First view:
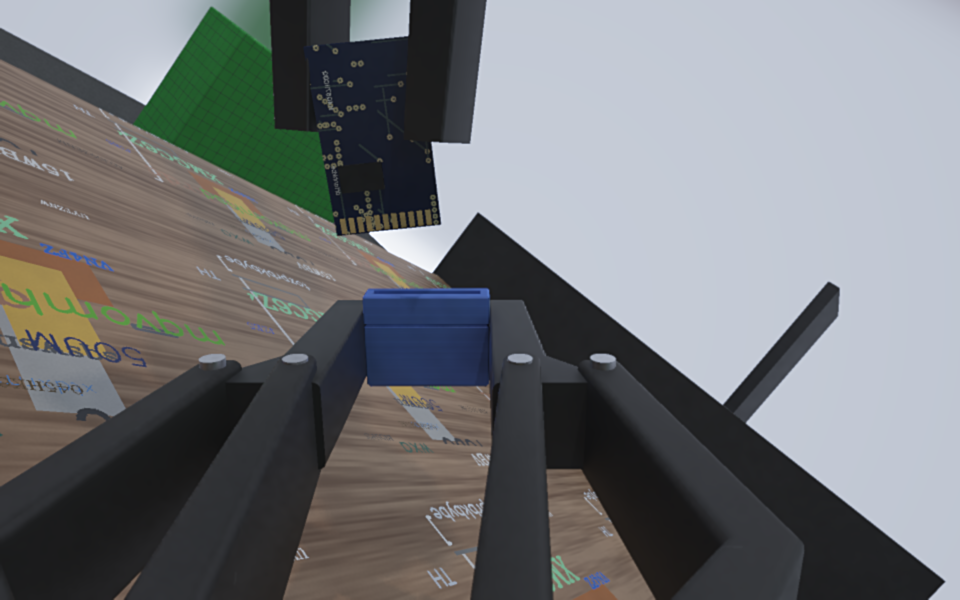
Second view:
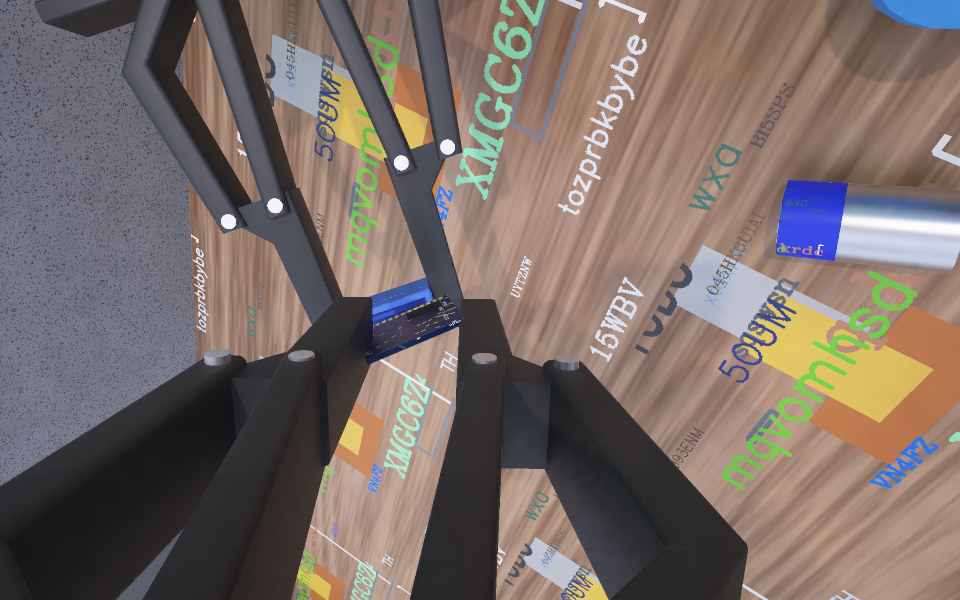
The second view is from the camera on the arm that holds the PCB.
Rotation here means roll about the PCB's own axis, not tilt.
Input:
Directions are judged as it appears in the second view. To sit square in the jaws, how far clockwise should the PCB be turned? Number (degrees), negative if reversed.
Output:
23
